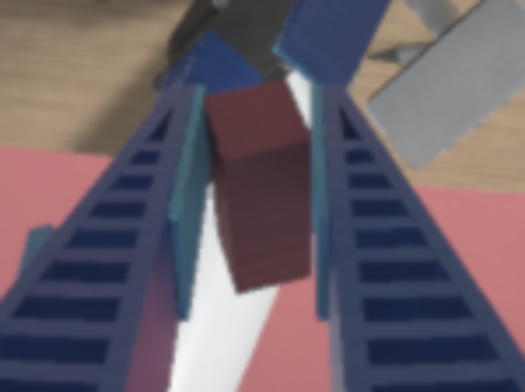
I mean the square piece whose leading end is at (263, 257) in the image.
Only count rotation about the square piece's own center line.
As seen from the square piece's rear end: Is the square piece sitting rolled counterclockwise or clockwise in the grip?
Counterclockwise
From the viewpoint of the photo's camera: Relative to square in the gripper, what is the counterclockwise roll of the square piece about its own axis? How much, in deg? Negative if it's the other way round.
+17
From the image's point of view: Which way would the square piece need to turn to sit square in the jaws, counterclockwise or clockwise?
Clockwise
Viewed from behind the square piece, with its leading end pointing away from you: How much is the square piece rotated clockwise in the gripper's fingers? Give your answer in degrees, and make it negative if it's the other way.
-17
